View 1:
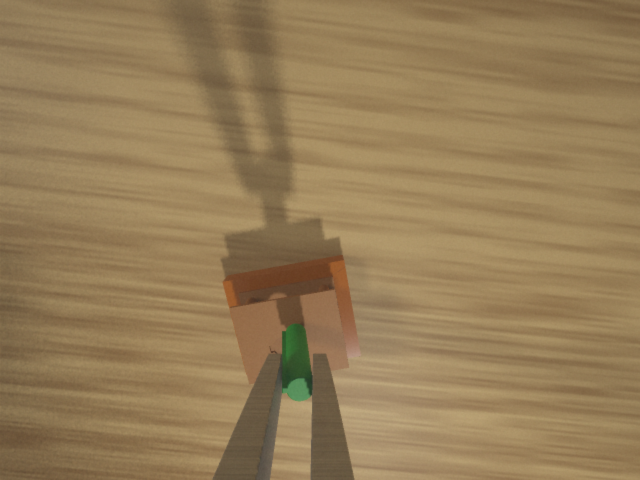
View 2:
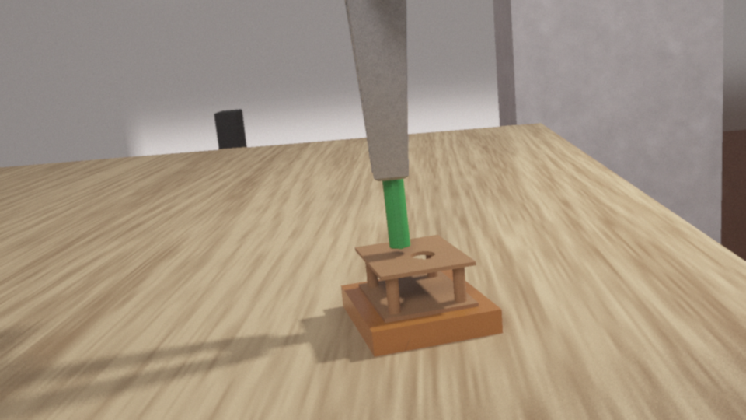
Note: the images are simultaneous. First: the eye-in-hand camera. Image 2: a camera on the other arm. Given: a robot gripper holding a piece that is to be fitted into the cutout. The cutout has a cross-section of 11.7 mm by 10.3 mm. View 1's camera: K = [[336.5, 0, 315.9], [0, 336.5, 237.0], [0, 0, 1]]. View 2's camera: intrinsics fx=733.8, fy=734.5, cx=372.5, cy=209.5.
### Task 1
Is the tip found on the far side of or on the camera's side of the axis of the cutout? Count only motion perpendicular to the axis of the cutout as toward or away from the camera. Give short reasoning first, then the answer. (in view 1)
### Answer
View 1: tip at (295, 332), cutout at (284, 347)
View 2: tip at (400, 246), cutout at (422, 254)
Let g be the gap along the axis, d the offset away from view 1's camera, and s the offset to the right in view 1
s ≈ 4.1 mm
In view 1 it looks -6.8 mm out along the axis: 0.51 g + 0.86 d - 0.02 s = -6.8
In view 2 it looks 4.0 mm out along the axis: 0.96 g - 0.02 d + 0.28 s = 4.0
Solving: g = 2.8 mm, d = -9.5 mm
Answer: Camera's side
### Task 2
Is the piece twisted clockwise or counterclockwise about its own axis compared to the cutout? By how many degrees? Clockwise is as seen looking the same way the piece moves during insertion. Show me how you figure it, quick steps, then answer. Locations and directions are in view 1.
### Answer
Across its tip, its midline runs from (283, 333) to (307, 332)
Matched to the cutout, that would run from (283, 335) to (307, 330)
So it's rolled about 11° clockwise
Answer: 11° clockwise
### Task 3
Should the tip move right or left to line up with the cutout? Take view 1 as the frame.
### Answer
Left
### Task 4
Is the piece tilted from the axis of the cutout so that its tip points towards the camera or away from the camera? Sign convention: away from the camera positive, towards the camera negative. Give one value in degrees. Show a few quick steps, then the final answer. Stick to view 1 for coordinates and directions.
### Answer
Tip at (295, 332)
30 mm back along its center line: (298, 372)
If it were straight, that would be at (290, 374)
The difference has a component of 2.4 px towards the camera
At about 2.53 px/mm, that's 2.4 / 2.53 = 0.9 mm
Its back end leans asin(0.9 / 30) = 2° that way, so its tip points away from the camera
Answer: 2
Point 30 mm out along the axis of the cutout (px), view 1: (276, 390)
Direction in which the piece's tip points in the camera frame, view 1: [-0.10, -0.19, 0.98]
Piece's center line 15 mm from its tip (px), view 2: (396, 211)
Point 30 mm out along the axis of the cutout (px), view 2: (417, 183)
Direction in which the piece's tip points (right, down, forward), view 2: [0.11, 0.99, 0.12]
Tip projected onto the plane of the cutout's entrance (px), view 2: (400, 253)
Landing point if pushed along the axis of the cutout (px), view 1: (296, 329)
